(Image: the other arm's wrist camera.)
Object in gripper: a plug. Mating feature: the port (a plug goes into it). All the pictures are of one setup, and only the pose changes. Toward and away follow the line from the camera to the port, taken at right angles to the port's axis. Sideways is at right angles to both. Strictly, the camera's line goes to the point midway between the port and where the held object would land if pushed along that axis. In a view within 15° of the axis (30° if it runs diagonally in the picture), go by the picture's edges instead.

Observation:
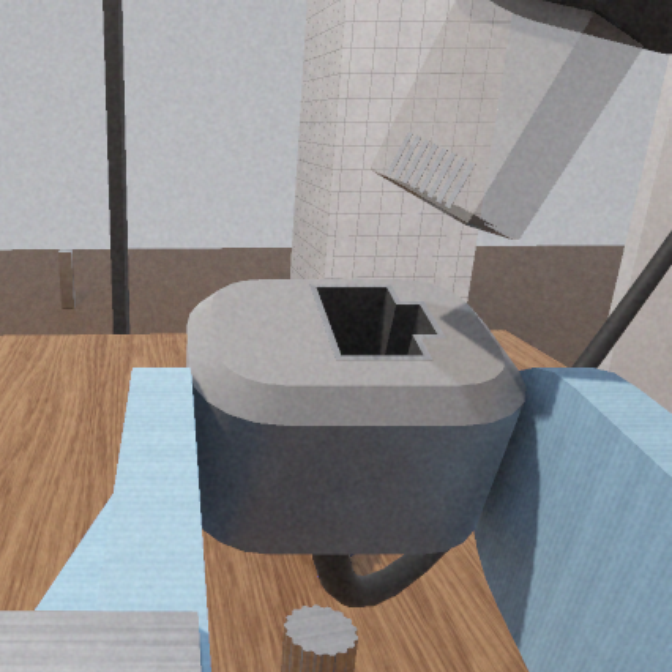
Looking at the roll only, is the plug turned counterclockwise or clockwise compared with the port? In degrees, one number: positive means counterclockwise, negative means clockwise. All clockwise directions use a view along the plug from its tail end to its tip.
24.1
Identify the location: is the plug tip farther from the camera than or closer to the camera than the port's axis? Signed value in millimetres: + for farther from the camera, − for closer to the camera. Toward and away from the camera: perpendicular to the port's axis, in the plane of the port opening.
1.9
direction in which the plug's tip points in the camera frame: [-0.36, 0.82, 0.45]

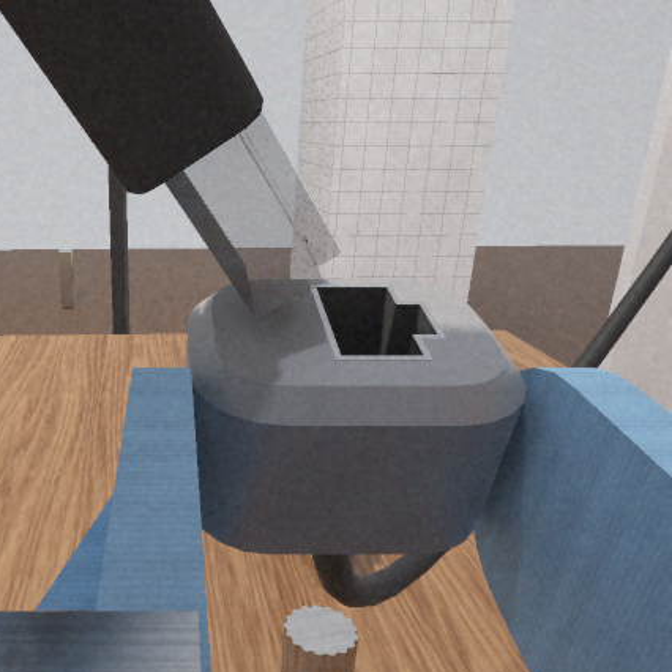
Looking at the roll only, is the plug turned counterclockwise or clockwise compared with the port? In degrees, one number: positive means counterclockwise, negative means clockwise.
0.0
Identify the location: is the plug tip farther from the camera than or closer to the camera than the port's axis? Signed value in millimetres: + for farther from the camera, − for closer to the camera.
1.9
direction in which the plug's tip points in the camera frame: [0.56, 0.70, 0.45]

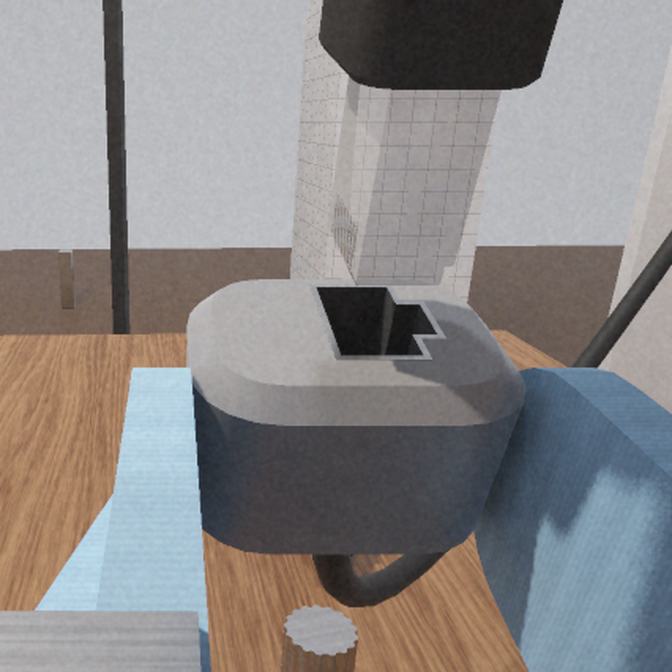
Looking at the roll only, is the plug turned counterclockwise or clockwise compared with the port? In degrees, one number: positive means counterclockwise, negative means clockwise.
0.0
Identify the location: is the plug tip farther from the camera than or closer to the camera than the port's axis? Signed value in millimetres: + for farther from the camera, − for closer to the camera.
0.0
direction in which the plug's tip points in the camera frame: [0.00, 0.81, 0.59]

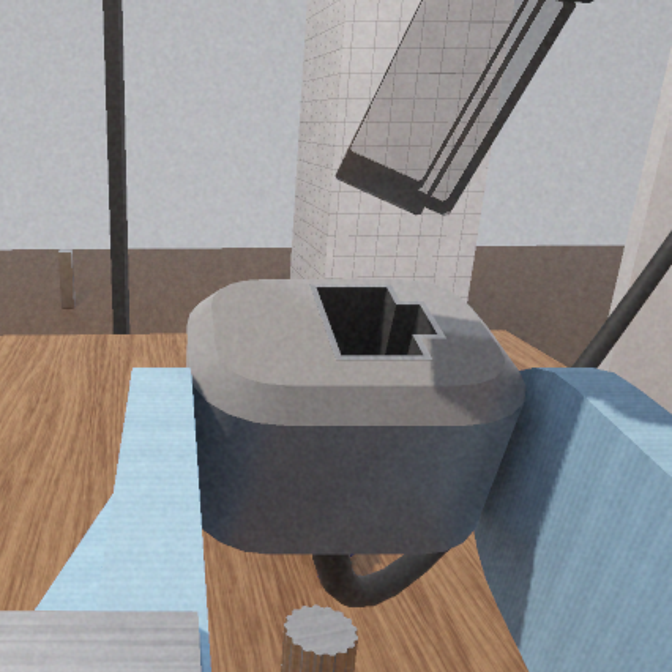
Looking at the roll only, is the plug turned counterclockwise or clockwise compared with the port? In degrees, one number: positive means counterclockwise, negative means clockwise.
-19.8
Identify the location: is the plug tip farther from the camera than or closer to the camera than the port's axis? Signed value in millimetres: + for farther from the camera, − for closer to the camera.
-1.2
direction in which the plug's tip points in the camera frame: [-0.32, 0.77, 0.55]

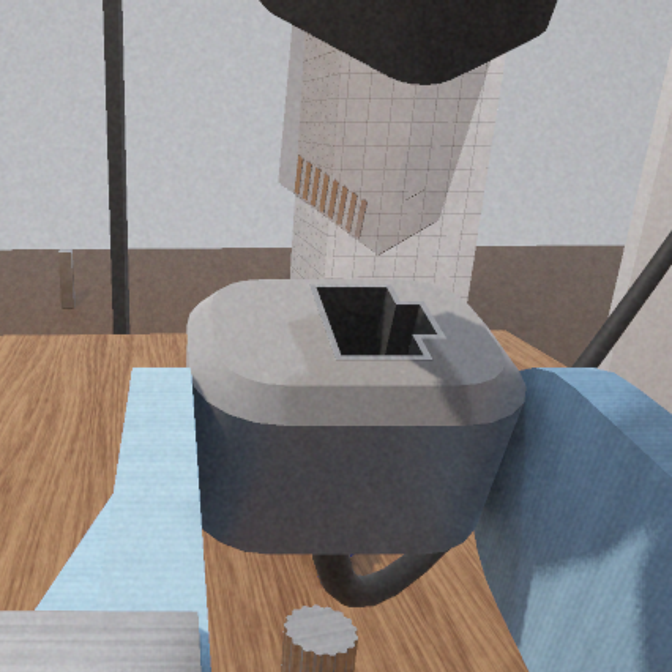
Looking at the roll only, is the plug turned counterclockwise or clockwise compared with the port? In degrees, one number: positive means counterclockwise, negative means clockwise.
34.4
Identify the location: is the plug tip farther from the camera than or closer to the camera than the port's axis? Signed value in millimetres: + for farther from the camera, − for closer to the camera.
0.1
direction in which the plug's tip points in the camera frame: [0.05, 0.61, 0.79]

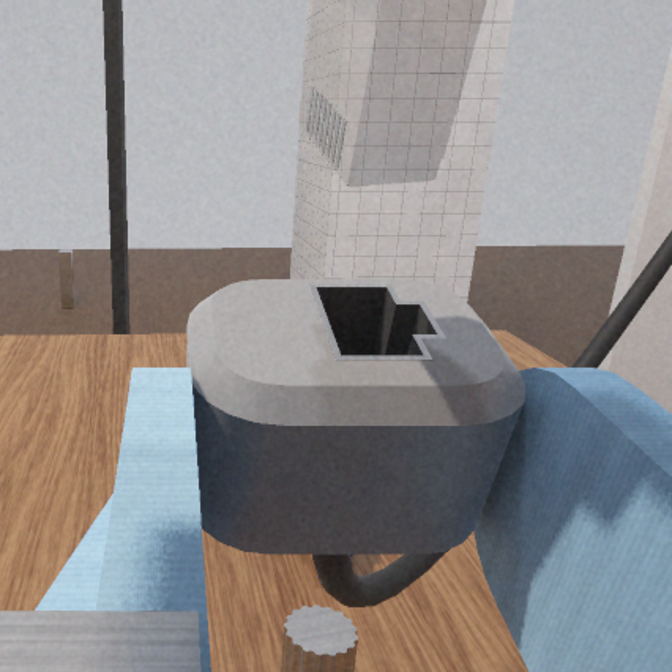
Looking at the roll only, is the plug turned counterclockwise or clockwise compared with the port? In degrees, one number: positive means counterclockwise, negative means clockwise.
9.1
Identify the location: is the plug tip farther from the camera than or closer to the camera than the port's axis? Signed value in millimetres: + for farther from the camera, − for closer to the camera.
-1.0
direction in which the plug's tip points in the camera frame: [0.00, 0.75, 0.66]

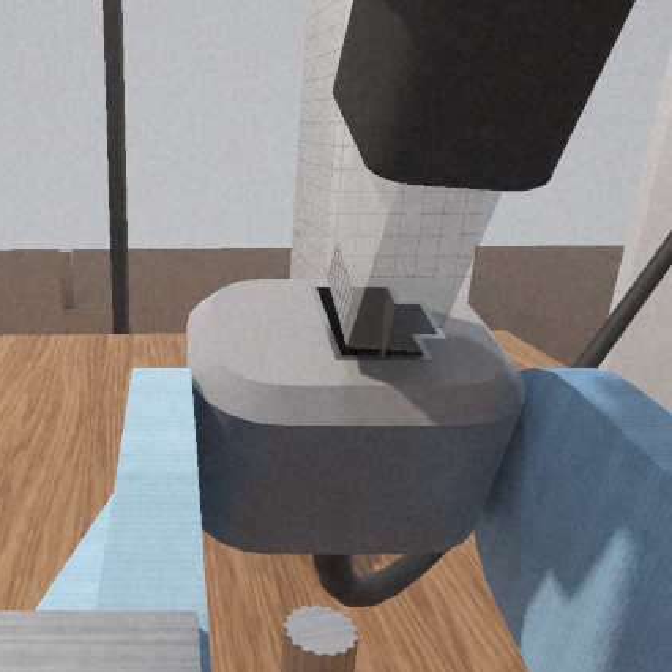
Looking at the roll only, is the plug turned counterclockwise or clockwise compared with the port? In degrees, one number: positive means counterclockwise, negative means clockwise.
-0.4
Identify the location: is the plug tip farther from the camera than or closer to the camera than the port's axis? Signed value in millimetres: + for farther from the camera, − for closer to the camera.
-2.0
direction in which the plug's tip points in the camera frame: [-0.07, 0.74, 0.67]

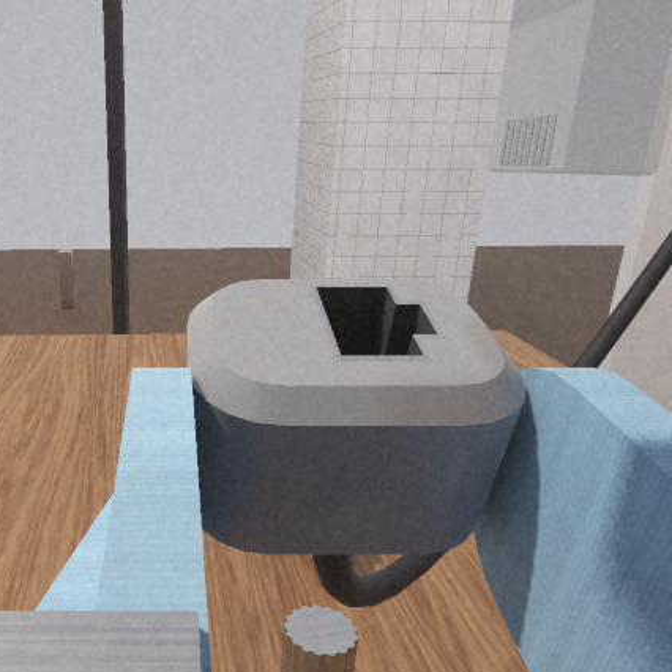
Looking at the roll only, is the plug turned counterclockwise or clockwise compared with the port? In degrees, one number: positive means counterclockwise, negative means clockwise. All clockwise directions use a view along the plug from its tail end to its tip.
0.0
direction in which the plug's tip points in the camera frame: [-0.03, 0.95, 0.30]
